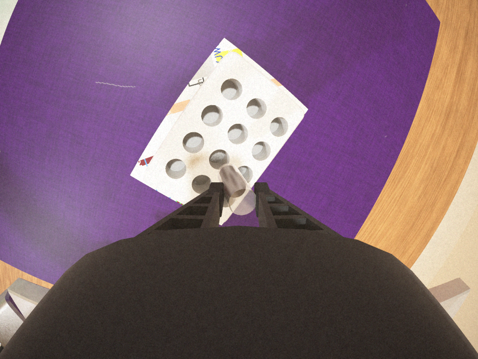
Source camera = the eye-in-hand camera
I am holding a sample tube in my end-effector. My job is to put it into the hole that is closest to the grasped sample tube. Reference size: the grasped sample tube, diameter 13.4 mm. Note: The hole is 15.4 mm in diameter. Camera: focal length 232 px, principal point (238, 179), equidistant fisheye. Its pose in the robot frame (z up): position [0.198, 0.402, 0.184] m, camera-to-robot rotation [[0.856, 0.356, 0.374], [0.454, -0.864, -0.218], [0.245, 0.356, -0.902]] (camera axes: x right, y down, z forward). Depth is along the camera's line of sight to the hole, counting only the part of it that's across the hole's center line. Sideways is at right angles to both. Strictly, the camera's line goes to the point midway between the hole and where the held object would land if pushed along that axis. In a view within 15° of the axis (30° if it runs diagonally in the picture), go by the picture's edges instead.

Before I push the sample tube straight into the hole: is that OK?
Yes. It's lined up and straight, so slide it straight in.
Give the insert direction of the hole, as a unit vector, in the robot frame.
[0.00, 0.00, -1.00]
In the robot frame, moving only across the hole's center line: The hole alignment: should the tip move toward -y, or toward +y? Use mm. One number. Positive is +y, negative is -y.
0.0
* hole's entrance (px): (219, 159)
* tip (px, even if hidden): (227, 173)
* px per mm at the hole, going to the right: 1.4
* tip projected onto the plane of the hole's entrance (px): (219, 159)
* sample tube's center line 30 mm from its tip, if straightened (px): (240, 193)
